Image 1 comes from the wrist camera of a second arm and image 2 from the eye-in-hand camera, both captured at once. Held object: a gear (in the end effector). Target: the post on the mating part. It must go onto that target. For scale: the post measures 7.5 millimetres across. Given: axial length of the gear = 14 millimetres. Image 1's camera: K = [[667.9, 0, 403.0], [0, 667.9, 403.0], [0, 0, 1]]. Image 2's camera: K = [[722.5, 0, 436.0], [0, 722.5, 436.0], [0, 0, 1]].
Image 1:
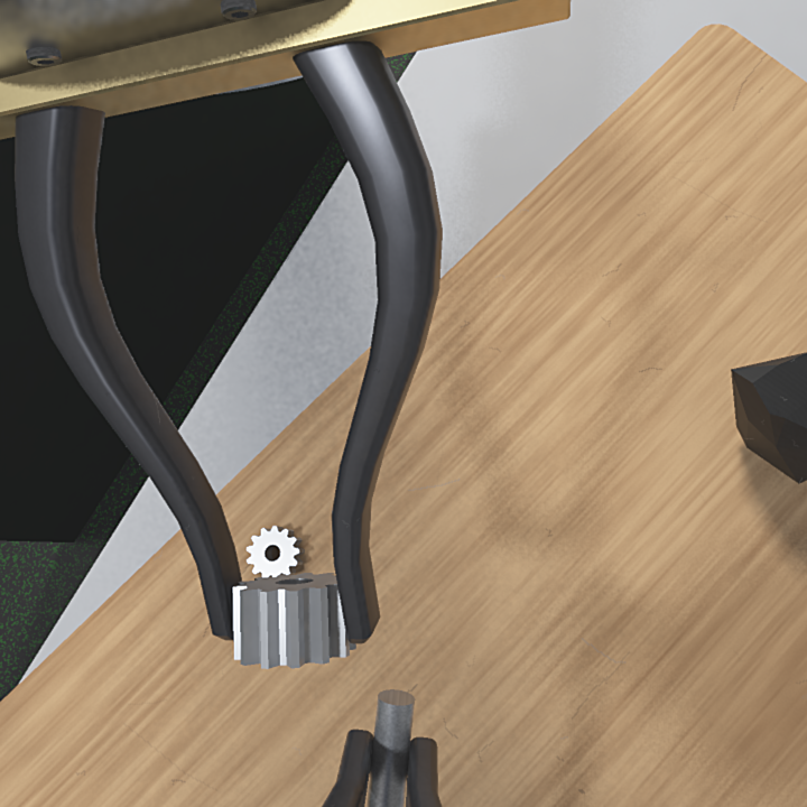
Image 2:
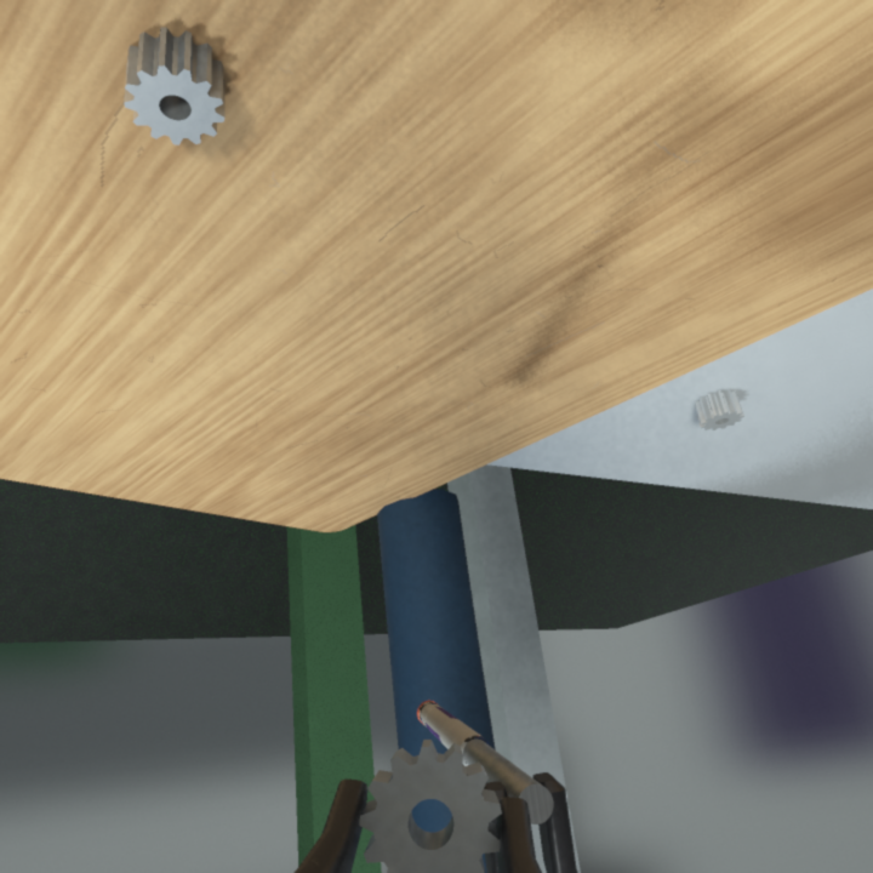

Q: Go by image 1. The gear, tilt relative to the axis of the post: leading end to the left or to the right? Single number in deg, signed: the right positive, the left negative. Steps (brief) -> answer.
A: Leading end at (296, 651)
10 mm back along its center line: (294, 602)
If it were straight, that would be at (301, 603)
The difference has a component of 6.8 px to the left
At about 4.83 px/mm, that's 6.8 / 4.83 = 1.4 mm
Its back end leans asin(1.4 / 10) = 8° that way, so its leading end points to the right
Final answer: 8

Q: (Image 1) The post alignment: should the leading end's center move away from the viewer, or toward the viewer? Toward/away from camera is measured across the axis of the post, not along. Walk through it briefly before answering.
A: Image 1: leading end at (296, 651), post at (396, 697)
Image 2: leading end at (432, 809), post at (535, 804)
Let g be the gap along the axis, d the offset away from image 1's camera, and s the offset to the right in image 1
s ≈ -21.3 mm
In image 1 it looks 6.4 mm out along the axis: 0.92 g + 0.38 d + 0.03 s = 6.4
In image 2 it looks -14.8 mm out along the axis: 0.34 g - 0.73 d + 0.59 s = -14.8
Solving: g = 5.4 mm, d = 5.6 mm
Final answer: toward

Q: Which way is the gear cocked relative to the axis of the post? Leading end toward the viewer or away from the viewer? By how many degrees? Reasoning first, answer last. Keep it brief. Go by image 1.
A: If it were straight, the gear would be seen about 70° from end-on
It's seen about 76° from end-on
Its back end leans 76 - 70 = 6° away from the viewer, so its leading end points toward the viewer
Final answer: toward, 6°
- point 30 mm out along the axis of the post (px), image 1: (412, 547)
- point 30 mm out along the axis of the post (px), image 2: (587, 848)
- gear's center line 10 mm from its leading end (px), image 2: (431, 819)
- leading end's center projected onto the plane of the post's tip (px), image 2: (428, 802)
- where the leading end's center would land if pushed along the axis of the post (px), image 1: (293, 677)
